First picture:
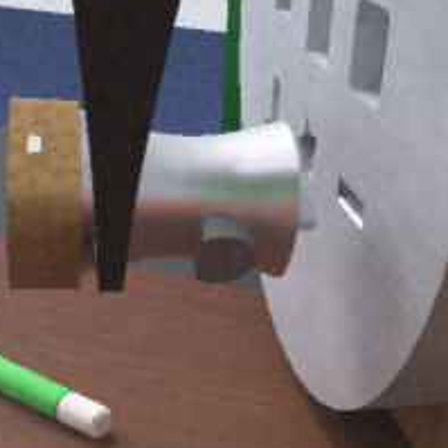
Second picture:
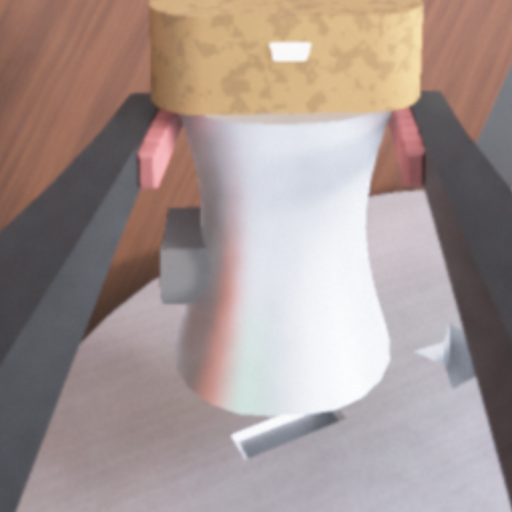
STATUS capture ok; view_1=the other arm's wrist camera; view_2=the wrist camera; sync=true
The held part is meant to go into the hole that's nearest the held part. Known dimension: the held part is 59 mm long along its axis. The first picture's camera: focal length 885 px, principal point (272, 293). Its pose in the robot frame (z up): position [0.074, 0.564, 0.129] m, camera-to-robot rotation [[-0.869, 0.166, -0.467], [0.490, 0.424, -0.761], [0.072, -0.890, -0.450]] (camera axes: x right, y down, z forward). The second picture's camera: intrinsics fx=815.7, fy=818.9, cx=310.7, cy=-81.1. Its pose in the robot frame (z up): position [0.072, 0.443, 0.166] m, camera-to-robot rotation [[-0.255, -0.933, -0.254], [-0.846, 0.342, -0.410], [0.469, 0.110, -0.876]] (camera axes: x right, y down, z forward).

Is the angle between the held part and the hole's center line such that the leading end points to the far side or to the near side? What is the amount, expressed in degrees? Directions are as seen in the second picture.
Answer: far side, 2.3°
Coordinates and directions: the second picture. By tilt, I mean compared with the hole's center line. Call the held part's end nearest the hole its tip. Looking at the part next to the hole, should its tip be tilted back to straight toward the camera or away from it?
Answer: Its tip should be tilted back toward the camera.
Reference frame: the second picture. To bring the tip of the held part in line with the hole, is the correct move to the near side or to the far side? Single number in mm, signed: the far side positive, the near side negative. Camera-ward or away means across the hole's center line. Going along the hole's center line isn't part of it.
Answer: +2
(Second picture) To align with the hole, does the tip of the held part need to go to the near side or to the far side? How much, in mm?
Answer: far side, 2 mm
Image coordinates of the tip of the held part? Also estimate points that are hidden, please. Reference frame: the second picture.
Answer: (281, 377)
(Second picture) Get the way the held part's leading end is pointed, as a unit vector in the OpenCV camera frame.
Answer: [-0.02, 0.99, 0.17]
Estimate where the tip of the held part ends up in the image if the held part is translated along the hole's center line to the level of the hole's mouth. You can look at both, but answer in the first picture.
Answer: (353, 200)
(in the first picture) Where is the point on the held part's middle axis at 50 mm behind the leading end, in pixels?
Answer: (59, 193)
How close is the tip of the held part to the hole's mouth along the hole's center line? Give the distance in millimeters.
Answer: 9 mm
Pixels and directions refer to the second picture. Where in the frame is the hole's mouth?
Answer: (289, 426)
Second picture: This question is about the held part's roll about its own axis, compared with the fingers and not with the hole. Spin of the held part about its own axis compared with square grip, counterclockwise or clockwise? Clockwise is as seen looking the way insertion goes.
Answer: counterclockwise
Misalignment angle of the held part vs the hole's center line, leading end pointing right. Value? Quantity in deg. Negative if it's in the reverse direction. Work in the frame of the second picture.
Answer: -1.3
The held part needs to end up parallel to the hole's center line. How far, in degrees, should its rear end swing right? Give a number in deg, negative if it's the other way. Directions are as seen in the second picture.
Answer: -1.3
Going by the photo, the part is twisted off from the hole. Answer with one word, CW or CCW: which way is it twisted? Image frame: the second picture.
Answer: CW
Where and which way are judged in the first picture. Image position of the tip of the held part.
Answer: (309, 200)
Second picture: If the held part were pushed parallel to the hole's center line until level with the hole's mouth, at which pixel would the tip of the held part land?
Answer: (282, 435)
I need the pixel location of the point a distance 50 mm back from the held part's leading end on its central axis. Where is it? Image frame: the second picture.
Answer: (285, 55)
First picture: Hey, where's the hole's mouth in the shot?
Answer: (350, 201)
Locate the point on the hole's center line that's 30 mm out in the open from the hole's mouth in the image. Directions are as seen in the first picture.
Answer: (209, 204)
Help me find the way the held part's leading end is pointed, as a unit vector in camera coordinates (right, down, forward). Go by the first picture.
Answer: [0.97, 0.00, 0.25]
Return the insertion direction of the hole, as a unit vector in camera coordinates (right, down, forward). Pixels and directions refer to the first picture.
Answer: [0.97, -0.04, 0.24]
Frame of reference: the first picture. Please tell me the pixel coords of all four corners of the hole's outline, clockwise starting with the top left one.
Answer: (340, 180), (362, 206), (360, 224), (338, 197)
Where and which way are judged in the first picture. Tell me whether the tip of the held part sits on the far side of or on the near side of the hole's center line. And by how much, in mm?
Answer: near side, 2 mm
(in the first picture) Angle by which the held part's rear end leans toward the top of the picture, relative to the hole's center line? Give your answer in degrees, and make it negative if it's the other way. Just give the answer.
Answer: +2.5
